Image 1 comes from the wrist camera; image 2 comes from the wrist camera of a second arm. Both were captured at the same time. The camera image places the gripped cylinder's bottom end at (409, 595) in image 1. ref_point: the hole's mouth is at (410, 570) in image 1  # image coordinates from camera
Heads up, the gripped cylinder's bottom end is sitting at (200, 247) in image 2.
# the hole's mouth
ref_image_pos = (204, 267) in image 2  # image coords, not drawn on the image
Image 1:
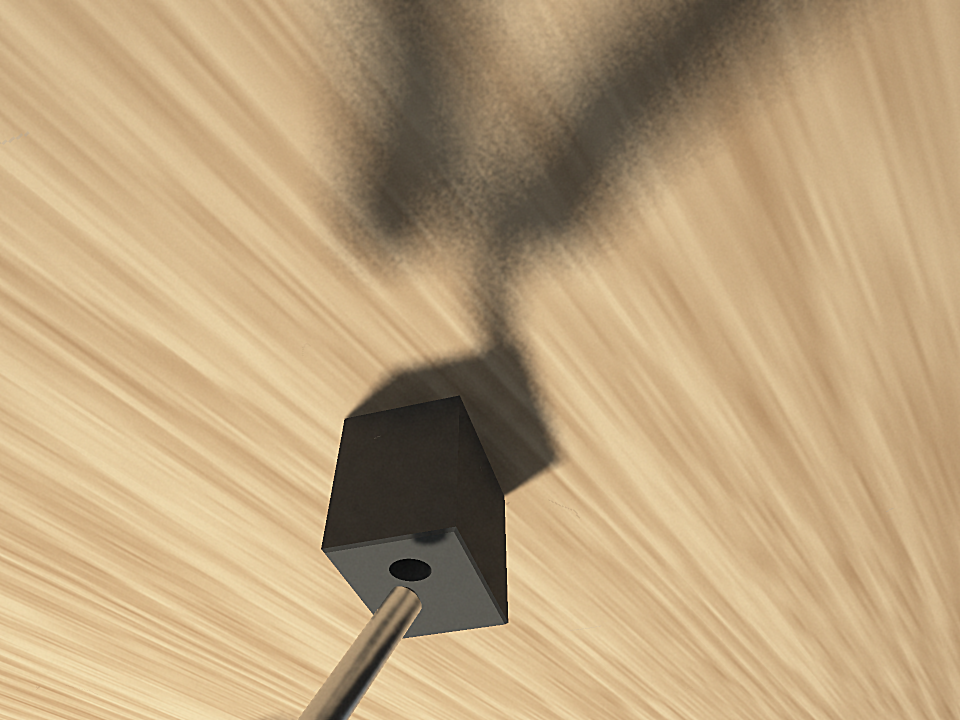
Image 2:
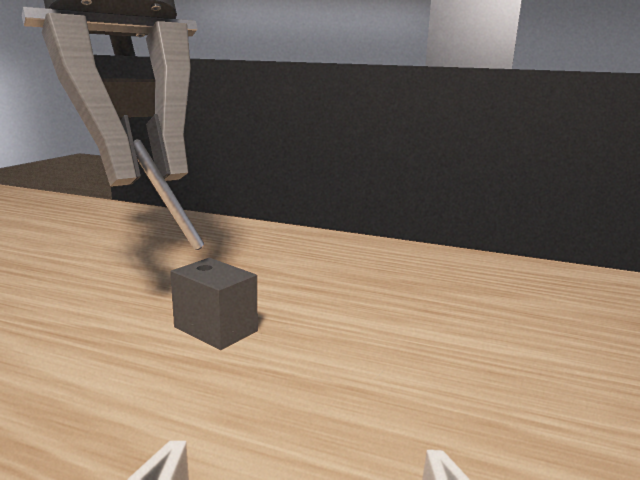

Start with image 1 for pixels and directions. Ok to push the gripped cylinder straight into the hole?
No. Tilt the gripped cylinder's tail end 25.8° right and 10.2° to the far side, pivoting on its tip. Move the gripped cylinder 7 mm to the far side. Then guide it straight in.
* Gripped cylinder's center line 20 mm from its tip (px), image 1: (348, 682)
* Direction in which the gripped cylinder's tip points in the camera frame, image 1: [0.42, -0.46, 0.78]
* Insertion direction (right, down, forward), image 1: [0.00, -0.69, 0.73]
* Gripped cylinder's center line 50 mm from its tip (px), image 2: (151, 169)
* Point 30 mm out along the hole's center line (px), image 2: (202, 215)
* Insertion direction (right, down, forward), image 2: [-0.03, 0.95, 0.31]
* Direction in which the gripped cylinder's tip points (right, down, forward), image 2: [0.43, 0.83, 0.36]
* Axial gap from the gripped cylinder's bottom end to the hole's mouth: 9 mm
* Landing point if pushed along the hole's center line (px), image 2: (200, 263)
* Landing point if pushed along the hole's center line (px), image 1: (412, 551)

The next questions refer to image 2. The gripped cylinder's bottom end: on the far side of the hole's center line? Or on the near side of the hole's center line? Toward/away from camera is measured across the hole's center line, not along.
Far side

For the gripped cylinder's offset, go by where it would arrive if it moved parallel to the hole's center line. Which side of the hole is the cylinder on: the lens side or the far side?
the far side

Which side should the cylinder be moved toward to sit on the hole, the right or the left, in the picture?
right

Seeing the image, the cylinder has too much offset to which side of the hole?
The left
